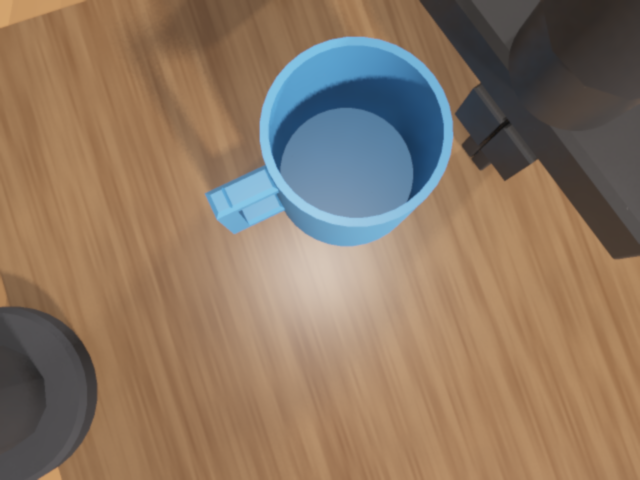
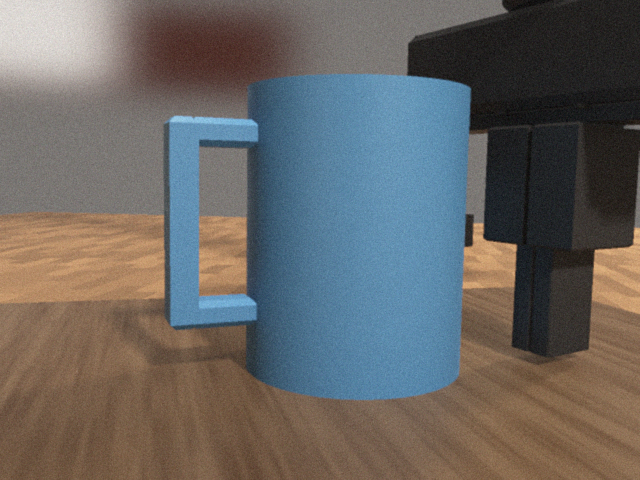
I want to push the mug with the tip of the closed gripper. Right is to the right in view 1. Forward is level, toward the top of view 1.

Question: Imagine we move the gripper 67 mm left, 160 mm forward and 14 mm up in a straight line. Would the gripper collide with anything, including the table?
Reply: Yes
